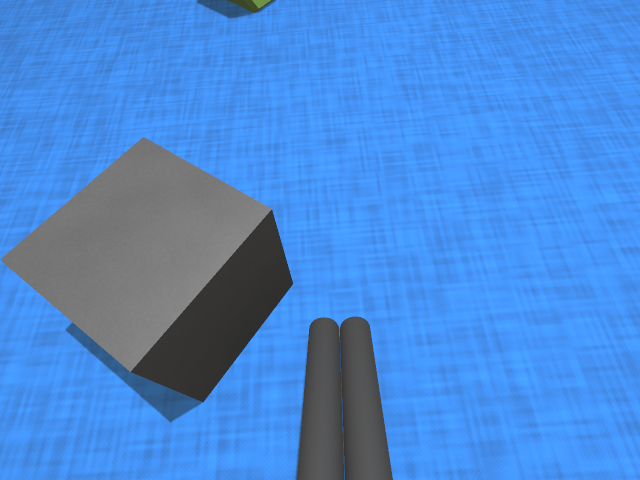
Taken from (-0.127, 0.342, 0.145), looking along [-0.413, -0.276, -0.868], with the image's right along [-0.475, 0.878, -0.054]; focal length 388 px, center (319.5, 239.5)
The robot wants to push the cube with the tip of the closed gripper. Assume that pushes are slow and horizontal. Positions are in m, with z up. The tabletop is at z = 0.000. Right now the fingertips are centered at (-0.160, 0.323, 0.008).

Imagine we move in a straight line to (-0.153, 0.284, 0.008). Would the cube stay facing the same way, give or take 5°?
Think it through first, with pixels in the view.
The push goes from (339, 337) to (238, 307).
In the view, it goes mostly left.
The center of mass is at (174, 274). Projected to the push's height, it's at (193, 295).
The push's line passes through the center of mass.
Pushing left, through the center of mass, slides it with almost no turn.
Answer: Yes
